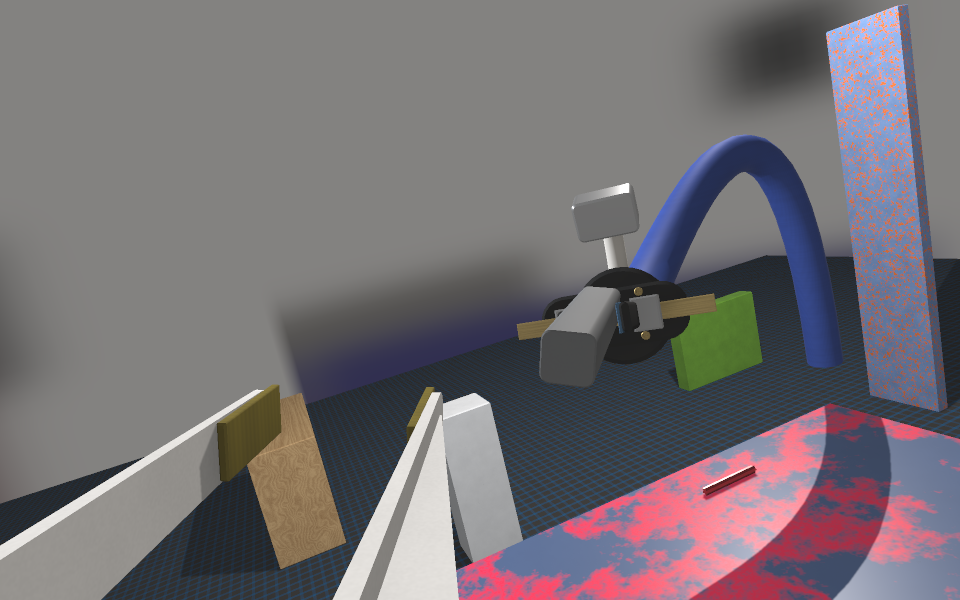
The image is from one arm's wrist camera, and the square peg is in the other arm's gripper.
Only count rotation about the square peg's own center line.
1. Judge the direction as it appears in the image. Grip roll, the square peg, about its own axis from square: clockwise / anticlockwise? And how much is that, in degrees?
clockwise, 14°
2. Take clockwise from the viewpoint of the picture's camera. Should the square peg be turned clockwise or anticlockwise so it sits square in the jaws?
anticlockwise
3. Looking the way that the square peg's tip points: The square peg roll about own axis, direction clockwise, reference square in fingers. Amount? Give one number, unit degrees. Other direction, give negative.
-14
